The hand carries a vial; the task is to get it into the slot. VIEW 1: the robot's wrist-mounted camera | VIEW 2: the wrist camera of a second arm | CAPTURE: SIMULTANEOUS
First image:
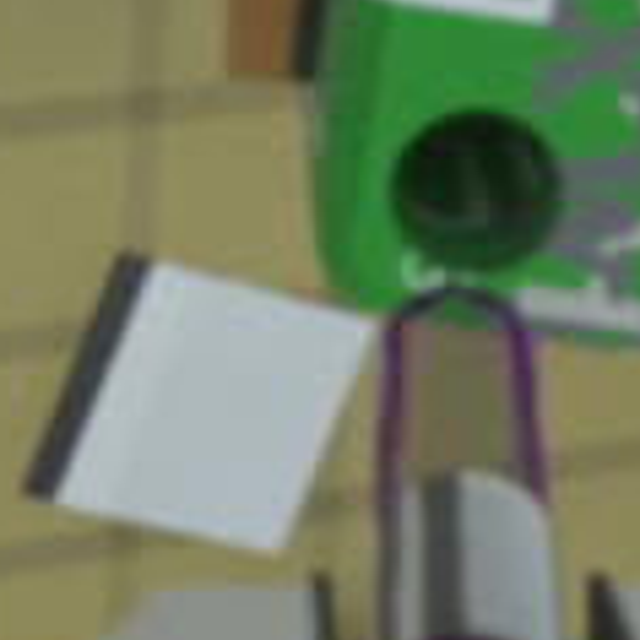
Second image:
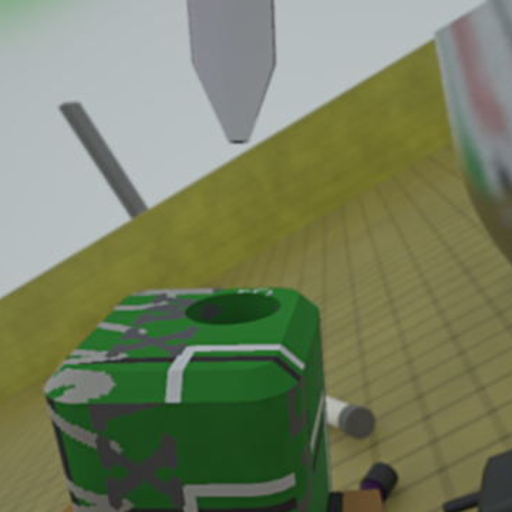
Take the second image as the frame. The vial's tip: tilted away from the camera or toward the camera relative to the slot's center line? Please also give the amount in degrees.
toward, 1°
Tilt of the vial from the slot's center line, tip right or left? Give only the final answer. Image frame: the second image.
left
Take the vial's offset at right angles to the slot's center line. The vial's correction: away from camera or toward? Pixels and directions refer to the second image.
Toward the camera.
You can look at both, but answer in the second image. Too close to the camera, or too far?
Too far.
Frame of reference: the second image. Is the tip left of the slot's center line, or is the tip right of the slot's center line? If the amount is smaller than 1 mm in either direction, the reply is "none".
right
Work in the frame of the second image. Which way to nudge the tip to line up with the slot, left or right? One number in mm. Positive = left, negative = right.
2.9
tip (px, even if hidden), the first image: (453,311)
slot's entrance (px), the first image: (476,193)
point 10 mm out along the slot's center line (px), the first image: (487,235)
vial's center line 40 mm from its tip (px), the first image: (463,569)
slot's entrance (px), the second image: (233,308)
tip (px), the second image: (238,142)
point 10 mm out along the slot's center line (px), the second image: (223,227)
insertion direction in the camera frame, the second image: [0.04, 0.88, 0.47]
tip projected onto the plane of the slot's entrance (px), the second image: (255,300)
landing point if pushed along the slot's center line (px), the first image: (435,225)
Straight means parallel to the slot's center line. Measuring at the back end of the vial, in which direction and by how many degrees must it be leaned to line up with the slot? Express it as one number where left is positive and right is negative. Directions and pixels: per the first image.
-3°
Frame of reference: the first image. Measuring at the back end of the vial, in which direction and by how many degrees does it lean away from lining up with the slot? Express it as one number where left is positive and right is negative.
+3°
